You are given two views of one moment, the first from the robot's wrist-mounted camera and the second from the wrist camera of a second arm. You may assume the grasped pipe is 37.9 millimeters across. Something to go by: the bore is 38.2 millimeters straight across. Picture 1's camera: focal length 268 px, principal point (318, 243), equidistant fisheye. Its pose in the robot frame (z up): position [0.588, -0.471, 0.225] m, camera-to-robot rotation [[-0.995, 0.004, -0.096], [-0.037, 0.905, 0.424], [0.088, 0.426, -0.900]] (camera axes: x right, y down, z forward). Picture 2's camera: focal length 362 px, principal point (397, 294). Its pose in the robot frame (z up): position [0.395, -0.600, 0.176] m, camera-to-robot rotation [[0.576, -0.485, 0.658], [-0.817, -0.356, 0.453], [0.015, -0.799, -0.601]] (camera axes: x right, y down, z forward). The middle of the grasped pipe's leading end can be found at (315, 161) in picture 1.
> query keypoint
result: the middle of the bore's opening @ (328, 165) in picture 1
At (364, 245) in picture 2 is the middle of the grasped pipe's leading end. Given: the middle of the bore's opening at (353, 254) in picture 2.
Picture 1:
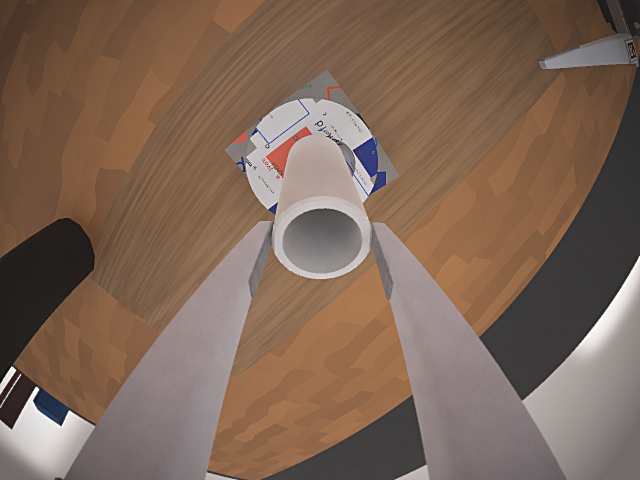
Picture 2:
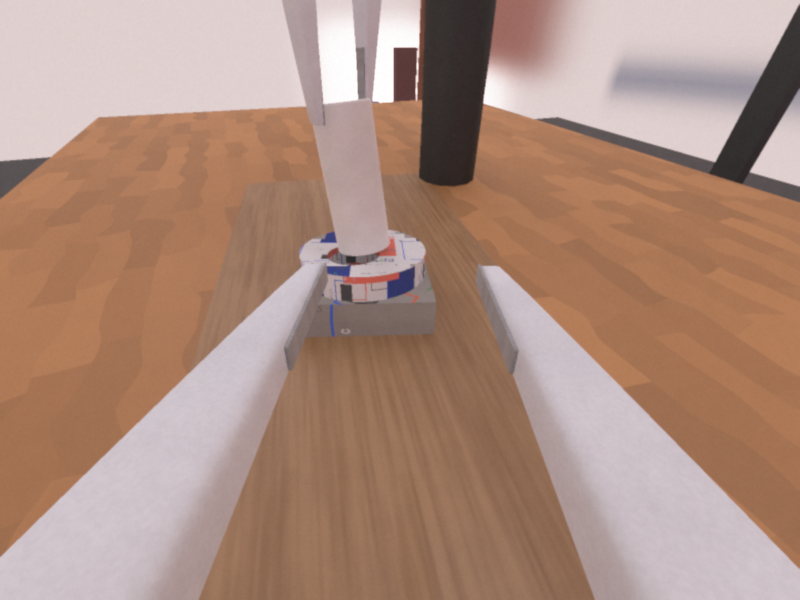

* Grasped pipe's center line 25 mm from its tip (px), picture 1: (316, 175)
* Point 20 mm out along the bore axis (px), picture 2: (352, 227)
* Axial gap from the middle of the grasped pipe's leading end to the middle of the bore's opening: 4.7 mm
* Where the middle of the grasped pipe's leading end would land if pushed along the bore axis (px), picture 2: (364, 251)
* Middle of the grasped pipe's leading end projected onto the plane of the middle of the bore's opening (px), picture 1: (315, 160)
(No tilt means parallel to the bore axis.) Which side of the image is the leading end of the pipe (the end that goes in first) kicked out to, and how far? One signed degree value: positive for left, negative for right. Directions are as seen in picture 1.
3.1°
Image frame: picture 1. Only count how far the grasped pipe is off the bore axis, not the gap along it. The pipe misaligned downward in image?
No
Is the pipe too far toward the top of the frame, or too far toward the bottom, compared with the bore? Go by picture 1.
Too far toward the top
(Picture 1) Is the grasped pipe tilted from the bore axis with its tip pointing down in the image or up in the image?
Up
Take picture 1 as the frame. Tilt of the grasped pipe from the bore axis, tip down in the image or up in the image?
Up
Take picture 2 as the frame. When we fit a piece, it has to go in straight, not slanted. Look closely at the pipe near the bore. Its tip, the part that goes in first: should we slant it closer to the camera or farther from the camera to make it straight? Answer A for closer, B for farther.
B
